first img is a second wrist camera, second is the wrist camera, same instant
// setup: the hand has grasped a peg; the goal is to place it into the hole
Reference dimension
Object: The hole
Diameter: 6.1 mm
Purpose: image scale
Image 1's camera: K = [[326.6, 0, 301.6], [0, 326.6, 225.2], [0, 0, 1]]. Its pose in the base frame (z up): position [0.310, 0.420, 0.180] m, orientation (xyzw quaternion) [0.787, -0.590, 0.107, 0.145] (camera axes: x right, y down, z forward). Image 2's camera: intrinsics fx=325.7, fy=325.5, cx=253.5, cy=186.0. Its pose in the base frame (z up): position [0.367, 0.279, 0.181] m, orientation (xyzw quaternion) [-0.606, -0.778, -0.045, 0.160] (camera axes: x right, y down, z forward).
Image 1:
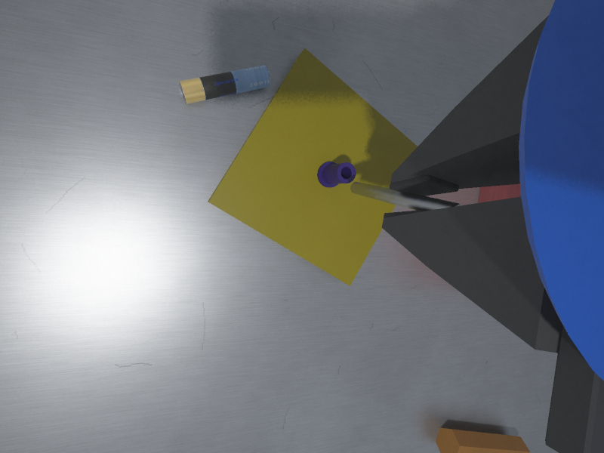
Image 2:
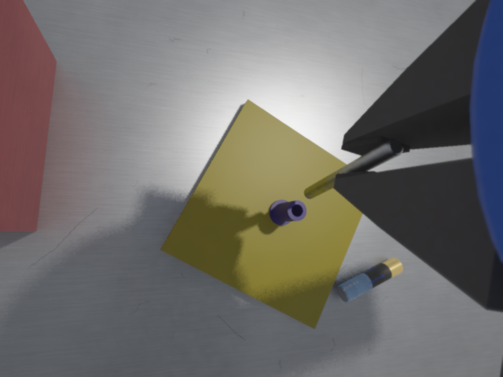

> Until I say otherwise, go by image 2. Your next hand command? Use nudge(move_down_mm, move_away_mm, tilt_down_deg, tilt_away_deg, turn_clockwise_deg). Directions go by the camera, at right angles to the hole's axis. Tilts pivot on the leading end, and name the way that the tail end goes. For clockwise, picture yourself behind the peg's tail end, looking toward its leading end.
nudge(7.3, -2.2, 8, 1, 0)
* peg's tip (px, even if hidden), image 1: (354, 187)
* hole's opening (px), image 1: (346, 172)
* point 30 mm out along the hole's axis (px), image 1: (379, 169)
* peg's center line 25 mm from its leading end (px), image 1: (385, 195)
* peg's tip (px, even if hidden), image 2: (308, 193)
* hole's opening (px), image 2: (297, 210)
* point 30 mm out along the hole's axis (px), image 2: (327, 206)
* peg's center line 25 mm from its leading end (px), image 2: (334, 179)
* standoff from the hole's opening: 11.4 mm
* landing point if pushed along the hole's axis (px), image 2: (298, 195)
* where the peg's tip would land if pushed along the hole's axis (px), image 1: (344, 187)
